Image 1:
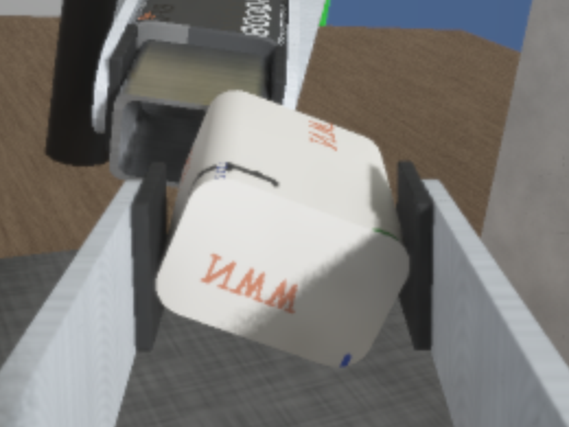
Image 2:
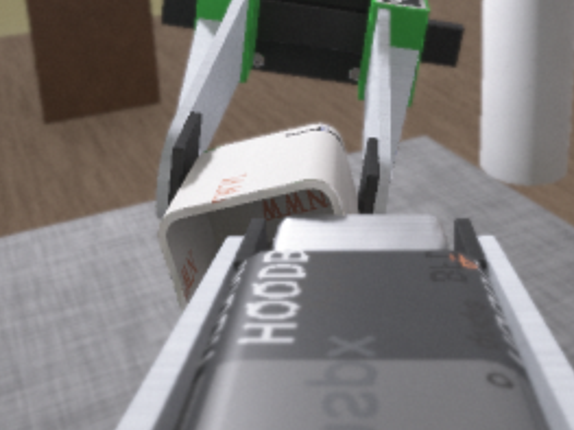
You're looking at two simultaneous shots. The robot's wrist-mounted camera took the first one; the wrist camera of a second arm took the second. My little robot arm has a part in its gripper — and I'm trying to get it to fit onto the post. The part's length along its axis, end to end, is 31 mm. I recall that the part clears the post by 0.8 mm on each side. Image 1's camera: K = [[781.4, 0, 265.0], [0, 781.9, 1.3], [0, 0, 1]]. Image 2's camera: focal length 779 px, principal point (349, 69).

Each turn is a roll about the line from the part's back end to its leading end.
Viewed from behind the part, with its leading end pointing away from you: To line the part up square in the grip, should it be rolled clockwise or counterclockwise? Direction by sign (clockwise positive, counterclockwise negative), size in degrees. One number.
-23
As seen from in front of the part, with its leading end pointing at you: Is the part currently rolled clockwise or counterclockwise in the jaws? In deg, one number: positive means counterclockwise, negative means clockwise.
23
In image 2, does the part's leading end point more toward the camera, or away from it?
toward
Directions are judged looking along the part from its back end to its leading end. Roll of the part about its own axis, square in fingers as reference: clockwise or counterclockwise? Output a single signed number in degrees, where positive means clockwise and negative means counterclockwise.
23
